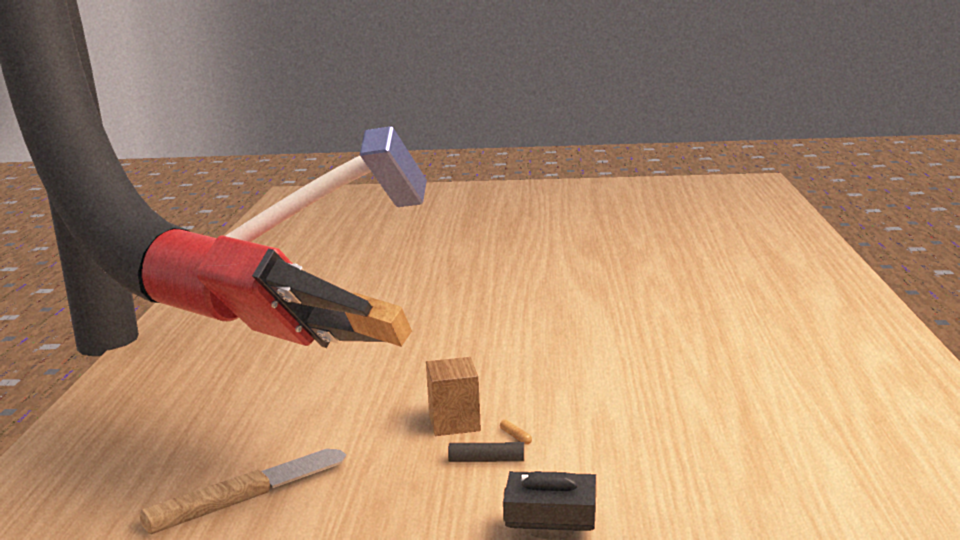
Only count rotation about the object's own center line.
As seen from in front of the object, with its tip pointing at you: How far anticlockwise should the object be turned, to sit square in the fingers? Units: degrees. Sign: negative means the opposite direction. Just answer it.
11

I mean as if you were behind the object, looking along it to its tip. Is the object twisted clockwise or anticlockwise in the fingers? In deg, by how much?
11° anticlockwise

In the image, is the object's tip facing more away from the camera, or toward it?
Toward

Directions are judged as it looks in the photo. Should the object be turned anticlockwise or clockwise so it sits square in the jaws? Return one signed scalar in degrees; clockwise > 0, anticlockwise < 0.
-11
